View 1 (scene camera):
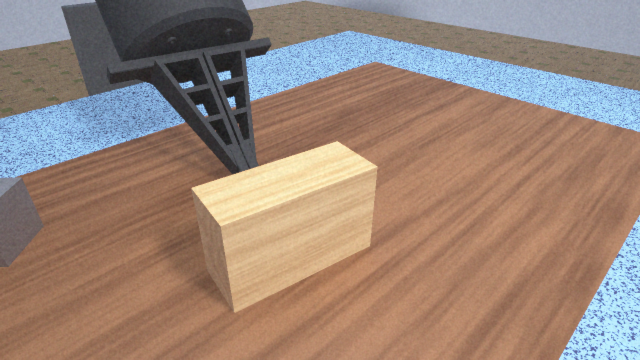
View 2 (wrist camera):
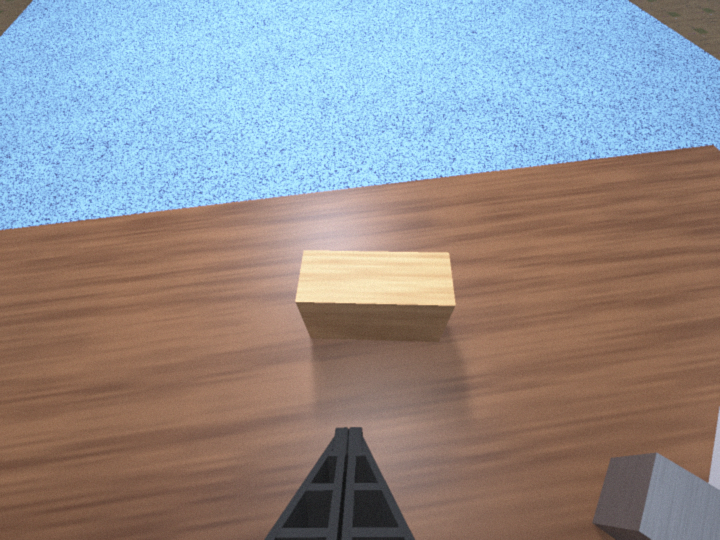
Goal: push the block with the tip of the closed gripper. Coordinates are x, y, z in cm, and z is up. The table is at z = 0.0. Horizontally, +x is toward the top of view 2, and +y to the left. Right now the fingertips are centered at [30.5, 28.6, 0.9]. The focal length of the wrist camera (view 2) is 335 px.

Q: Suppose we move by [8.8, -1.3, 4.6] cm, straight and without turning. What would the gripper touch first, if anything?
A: The block

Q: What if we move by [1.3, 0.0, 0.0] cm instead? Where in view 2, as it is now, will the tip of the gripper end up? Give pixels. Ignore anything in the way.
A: [349, 411]
